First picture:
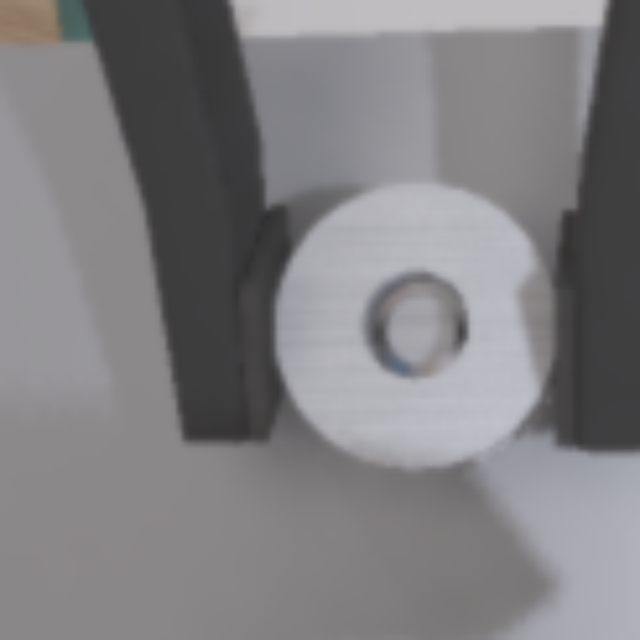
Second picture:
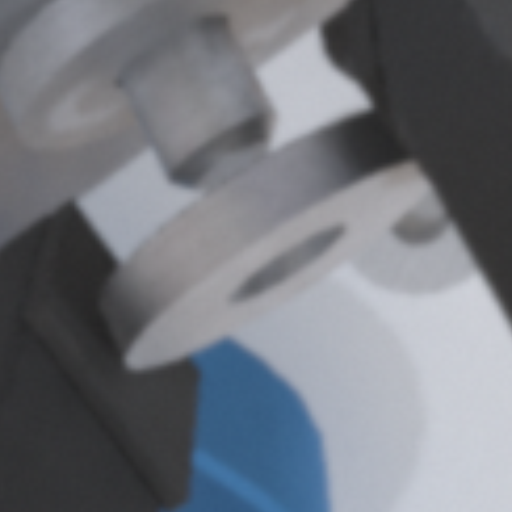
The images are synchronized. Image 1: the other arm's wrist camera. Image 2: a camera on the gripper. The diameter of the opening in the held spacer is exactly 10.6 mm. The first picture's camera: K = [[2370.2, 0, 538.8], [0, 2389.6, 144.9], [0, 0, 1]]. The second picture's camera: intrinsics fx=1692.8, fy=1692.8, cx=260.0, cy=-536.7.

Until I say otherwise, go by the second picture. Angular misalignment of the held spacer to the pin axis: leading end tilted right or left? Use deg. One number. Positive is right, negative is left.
0
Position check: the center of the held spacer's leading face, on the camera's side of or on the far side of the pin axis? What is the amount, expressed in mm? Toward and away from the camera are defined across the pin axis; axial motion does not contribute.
0 mm
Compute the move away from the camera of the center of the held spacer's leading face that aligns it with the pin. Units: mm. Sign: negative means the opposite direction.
0
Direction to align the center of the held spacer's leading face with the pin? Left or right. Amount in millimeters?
0 mm
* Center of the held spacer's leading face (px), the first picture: (420, 328)
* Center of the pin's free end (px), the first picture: (421, 330)
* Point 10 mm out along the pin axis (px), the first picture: (411, 323)
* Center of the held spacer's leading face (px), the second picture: (258, 207)
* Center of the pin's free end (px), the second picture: (233, 166)
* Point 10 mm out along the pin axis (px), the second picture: (296, 286)
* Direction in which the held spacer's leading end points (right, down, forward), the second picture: [-0.49, -0.70, 0.52]
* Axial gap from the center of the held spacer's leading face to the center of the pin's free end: 4 mm
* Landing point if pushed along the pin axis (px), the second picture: (235, 164)
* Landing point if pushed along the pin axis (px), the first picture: (423, 330)
